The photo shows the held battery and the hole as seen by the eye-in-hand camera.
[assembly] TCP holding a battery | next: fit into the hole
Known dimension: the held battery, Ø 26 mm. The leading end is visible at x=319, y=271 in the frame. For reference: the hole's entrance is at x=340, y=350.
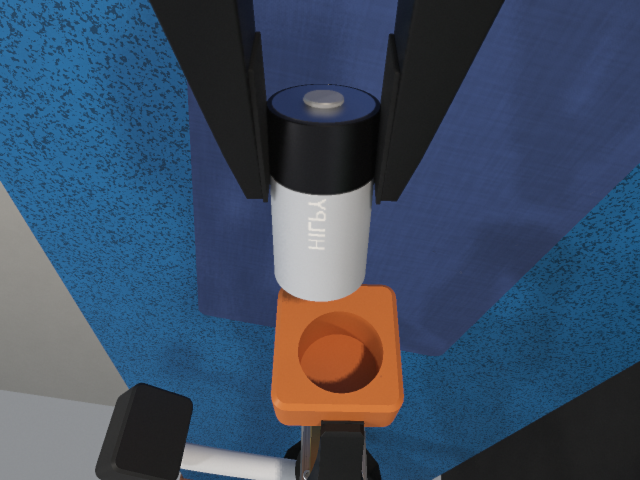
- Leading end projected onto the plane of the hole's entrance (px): x=319, y=319
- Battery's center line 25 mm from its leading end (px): x=321, y=196
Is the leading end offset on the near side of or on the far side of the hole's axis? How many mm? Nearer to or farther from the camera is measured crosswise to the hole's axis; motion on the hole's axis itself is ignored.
10.6 mm to the far side
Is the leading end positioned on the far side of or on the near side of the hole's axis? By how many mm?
10.6 mm to the far side
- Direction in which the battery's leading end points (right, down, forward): [-0.02, 0.80, 0.59]
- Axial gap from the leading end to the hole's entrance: 33.3 mm
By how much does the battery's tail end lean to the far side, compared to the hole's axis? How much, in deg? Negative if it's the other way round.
20
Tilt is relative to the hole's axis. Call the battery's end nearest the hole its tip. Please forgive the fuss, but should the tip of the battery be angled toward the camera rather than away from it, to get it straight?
No
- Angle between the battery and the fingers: 15 degrees
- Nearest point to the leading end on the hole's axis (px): x=345, y=306
